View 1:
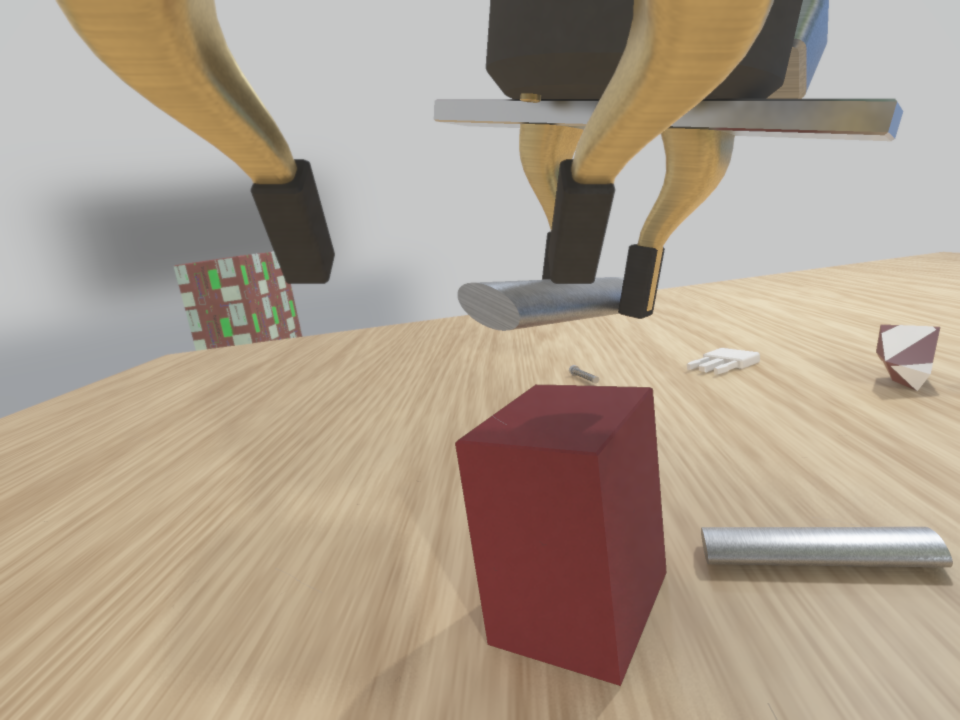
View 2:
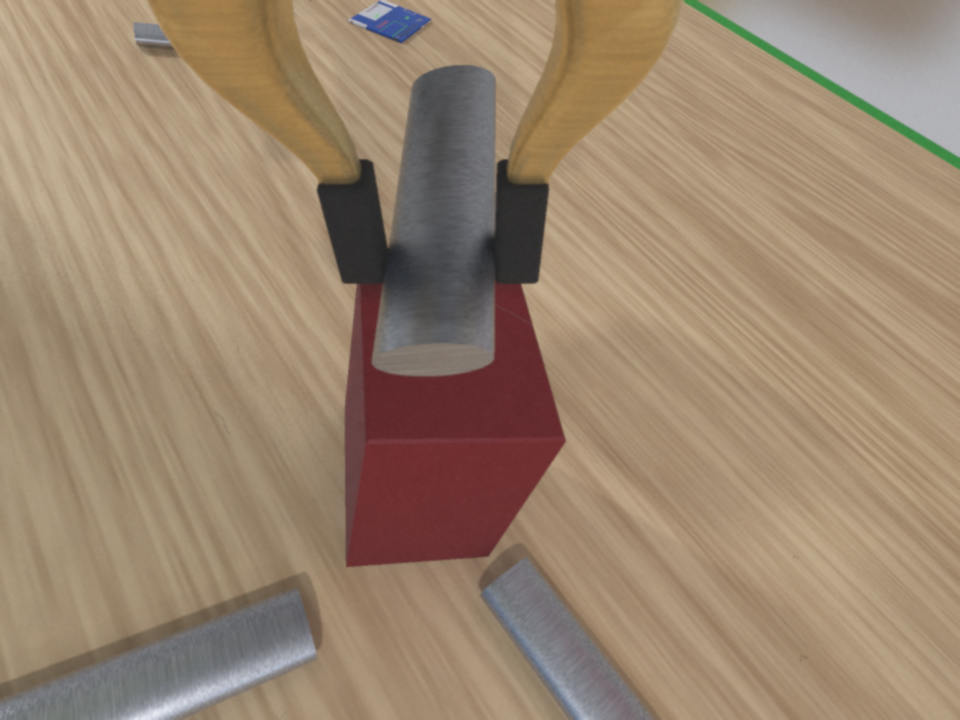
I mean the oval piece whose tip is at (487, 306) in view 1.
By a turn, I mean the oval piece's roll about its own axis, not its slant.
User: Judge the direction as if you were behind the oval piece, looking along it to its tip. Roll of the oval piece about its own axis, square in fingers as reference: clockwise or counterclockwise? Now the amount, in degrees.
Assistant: counterclockwise, 9 degrees

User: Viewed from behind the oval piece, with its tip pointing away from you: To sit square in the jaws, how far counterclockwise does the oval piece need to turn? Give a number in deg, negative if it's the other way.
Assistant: -9

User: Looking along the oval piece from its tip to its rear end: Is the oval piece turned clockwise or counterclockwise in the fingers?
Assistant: clockwise
